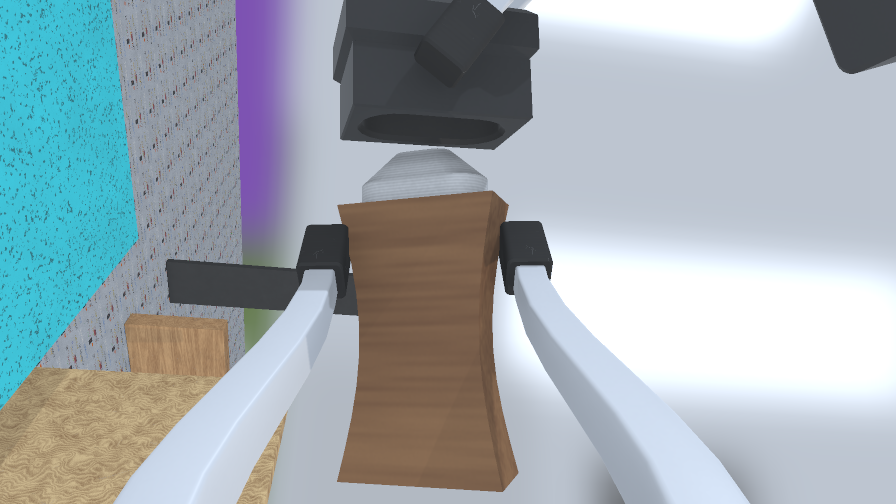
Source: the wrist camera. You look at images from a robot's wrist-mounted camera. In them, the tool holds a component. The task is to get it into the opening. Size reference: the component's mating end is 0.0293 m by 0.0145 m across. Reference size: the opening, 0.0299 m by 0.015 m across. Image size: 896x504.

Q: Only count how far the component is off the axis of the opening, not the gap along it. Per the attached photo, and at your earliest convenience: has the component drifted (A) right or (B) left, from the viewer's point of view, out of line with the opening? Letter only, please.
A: B
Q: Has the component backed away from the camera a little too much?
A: Yes
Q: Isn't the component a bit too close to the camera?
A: No
